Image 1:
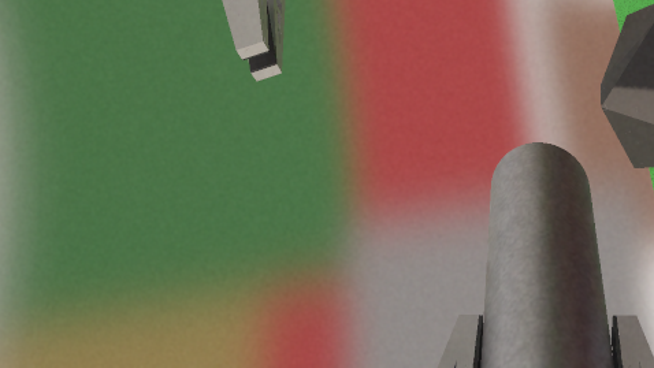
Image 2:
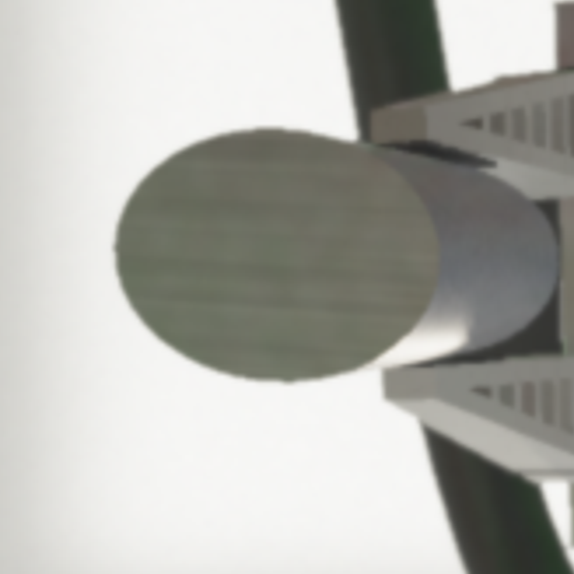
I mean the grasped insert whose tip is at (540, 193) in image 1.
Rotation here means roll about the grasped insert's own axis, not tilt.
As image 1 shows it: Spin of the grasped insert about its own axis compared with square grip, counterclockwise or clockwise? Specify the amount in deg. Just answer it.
counterclockwise, 6 degrees
